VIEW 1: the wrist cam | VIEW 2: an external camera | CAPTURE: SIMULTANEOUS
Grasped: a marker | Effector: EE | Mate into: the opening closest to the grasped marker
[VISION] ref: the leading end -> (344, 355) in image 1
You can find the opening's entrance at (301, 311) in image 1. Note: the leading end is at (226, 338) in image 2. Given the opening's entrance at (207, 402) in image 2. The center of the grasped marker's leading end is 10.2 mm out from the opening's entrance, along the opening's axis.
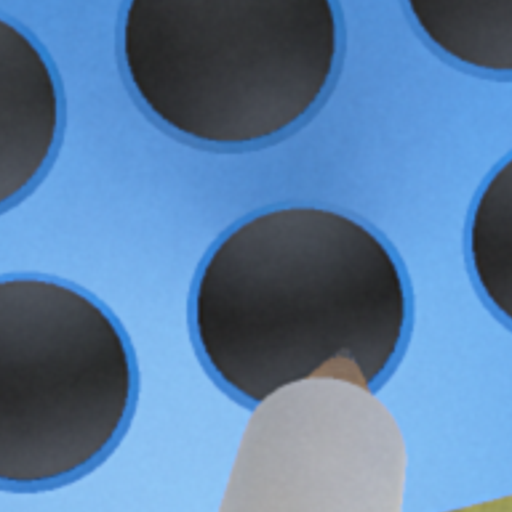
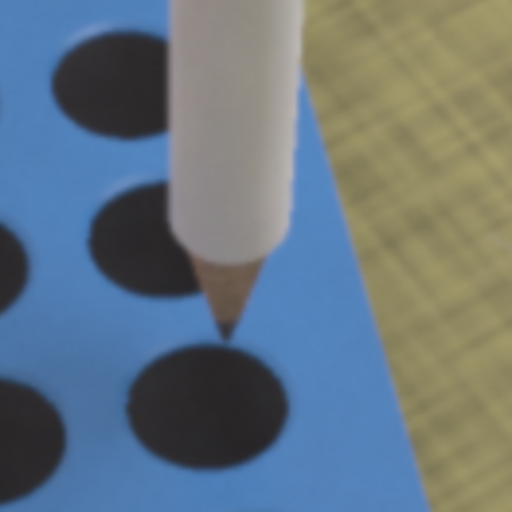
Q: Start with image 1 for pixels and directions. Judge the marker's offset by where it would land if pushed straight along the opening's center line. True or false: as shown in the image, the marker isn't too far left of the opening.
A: True

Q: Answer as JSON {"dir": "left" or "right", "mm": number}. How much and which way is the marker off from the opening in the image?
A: {"dir": "right", "mm": 3.2}

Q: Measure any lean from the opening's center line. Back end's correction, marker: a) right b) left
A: a

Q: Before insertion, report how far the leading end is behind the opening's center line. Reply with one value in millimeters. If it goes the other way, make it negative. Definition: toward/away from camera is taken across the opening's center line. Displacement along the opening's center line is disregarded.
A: 3.2

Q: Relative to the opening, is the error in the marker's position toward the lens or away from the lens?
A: Away from the lens
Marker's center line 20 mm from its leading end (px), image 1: (332, 412)
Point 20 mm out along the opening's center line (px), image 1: (314, 361)
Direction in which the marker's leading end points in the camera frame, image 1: [0.10, -0.13, 0.99]
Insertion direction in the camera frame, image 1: [-0.05, -0.12, 0.99]
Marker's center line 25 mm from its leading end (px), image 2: (228, 248)
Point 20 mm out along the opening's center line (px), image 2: (209, 317)
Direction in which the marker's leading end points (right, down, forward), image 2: [-0.20, 0.49, 0.85]
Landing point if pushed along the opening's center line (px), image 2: (224, 381)
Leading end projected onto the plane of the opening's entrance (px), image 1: (336, 330)

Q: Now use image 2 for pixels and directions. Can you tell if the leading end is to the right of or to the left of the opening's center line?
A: Right
